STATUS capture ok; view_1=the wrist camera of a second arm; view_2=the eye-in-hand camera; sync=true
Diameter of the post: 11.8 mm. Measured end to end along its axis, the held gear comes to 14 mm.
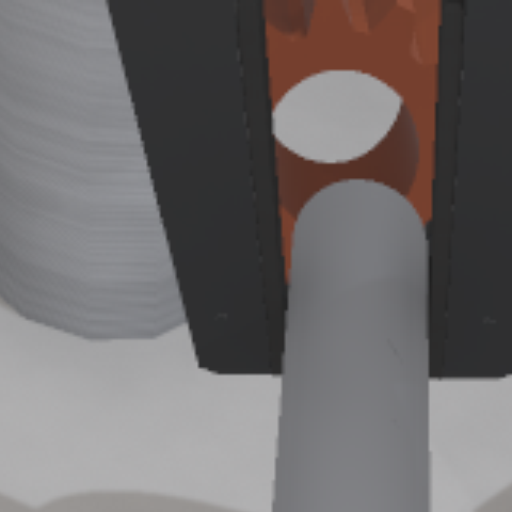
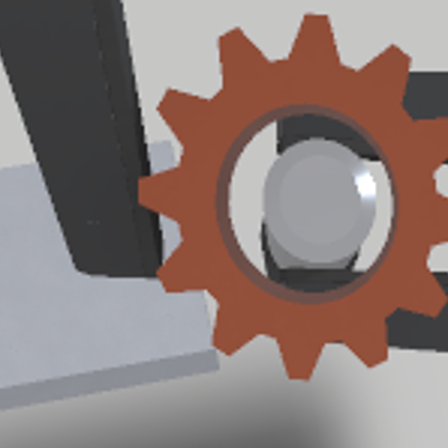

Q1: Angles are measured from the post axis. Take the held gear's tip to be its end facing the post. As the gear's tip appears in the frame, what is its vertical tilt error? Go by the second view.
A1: Tip tilted up
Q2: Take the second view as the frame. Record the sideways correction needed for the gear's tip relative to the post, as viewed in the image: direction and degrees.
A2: Left, 3°
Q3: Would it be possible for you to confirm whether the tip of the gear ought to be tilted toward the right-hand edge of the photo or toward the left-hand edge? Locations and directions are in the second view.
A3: It ought to be tilted toward the left-hand edge.
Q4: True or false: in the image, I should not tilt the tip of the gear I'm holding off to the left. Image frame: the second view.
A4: False
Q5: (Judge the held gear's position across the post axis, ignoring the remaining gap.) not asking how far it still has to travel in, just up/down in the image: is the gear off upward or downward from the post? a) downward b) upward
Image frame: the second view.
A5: a
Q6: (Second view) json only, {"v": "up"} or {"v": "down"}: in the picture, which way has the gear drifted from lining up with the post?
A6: {"v": "down"}
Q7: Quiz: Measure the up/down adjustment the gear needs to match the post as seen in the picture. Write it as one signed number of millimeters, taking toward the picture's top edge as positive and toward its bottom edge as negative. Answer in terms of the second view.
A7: +2.0 mm
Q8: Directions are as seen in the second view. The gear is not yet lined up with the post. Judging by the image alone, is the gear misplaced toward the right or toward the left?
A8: Toward the left
